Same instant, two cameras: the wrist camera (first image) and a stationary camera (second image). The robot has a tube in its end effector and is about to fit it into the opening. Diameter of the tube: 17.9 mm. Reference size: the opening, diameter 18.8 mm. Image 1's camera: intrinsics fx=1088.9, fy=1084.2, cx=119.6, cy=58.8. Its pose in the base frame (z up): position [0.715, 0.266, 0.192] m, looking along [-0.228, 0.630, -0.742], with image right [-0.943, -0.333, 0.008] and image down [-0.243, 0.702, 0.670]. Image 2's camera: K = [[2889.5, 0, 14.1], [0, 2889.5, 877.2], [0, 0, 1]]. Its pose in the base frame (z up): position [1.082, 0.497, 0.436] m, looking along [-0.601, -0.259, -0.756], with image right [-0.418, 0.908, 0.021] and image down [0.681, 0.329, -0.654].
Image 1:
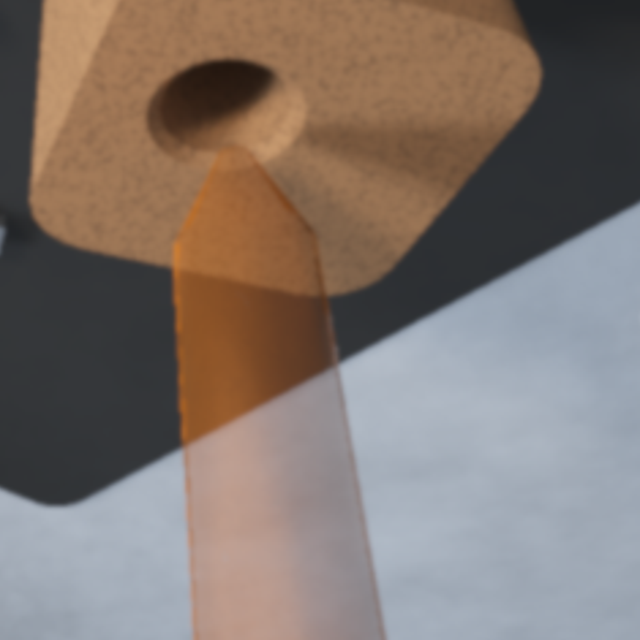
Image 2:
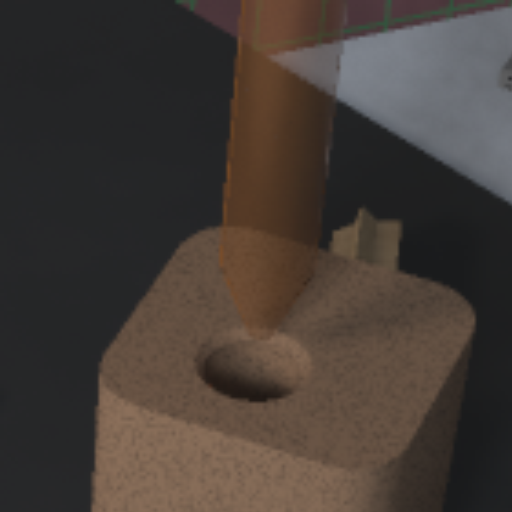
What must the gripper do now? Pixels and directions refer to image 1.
Shift the tube 0.6 mm left and 0.8 mm toward the camera. Then slide it straight in.
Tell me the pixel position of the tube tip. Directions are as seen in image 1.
[234, 156]
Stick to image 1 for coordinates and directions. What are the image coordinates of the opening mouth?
[225, 116]
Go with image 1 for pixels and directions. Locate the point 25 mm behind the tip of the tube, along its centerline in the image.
[251, 310]
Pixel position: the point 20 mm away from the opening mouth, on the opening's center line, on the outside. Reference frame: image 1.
[238, 228]
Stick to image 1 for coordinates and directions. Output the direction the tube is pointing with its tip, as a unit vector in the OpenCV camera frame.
[0.00, -0.67, 0.74]
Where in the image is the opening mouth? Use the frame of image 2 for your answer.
[253, 363]
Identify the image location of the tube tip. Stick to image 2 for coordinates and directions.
[260, 332]
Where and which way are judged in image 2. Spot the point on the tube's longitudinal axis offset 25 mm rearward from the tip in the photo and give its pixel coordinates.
[271, 223]
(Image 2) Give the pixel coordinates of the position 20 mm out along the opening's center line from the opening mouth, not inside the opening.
[262, 278]
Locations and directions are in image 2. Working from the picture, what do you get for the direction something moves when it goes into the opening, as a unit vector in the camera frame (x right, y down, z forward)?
[-0.02, 0.65, 0.76]
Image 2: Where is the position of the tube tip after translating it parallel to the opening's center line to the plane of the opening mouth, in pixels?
[257, 361]
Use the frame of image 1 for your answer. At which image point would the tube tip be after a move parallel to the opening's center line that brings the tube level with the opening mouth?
[230, 120]
